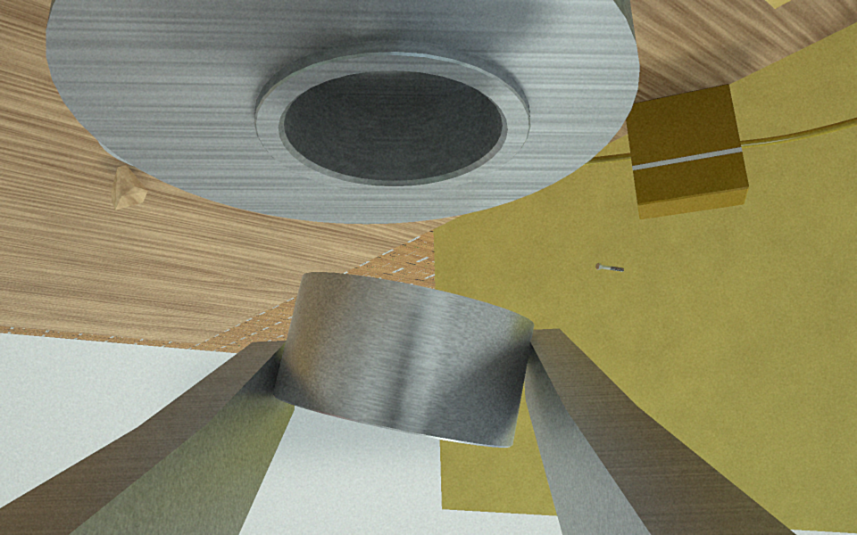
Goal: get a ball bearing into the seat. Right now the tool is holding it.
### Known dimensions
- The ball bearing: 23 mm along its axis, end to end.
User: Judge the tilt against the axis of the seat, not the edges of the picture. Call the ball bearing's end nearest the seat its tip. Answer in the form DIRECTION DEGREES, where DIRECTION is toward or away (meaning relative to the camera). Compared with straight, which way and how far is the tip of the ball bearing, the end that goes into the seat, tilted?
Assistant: toward 8
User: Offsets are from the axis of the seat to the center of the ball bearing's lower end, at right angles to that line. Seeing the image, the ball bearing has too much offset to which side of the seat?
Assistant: The right
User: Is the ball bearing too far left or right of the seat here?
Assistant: right
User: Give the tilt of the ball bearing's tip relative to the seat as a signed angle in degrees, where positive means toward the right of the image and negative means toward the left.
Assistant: +13°
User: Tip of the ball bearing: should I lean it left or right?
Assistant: Left.
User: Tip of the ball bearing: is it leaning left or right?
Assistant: Right.
